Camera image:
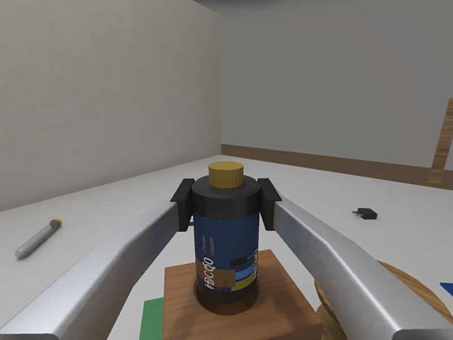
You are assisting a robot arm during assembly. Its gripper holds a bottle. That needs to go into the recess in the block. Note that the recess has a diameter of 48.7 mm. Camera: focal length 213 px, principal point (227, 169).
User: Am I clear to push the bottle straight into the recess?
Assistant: Yes. It's lined up and straight, so push it straight in.
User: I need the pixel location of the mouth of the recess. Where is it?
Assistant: (226, 284)
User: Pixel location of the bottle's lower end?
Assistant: (226, 279)
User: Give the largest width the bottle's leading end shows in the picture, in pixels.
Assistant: 55
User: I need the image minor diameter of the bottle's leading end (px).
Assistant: 42
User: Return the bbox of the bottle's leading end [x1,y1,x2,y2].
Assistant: [199, 260, 254, 302]
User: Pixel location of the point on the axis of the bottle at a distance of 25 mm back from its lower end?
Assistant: (226, 252)
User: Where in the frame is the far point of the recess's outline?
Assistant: (226, 263)
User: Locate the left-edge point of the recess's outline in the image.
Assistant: (196, 285)
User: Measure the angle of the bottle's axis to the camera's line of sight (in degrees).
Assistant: 47.0
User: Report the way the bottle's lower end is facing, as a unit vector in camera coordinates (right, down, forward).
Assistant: [0.00, 0.96, 0.27]
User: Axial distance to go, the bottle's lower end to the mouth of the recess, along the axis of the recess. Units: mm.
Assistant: 5.4 mm
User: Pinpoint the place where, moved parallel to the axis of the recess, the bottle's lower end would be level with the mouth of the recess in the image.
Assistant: (226, 284)
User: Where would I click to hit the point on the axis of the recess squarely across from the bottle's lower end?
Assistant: (226, 279)
